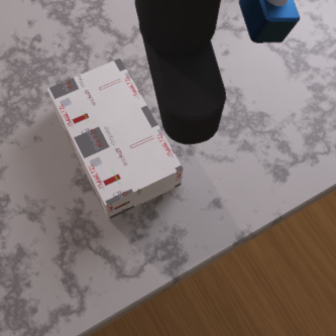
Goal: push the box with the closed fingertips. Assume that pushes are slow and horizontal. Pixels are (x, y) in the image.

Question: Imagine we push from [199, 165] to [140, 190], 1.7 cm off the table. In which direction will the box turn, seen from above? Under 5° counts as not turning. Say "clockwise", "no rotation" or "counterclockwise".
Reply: clockwise
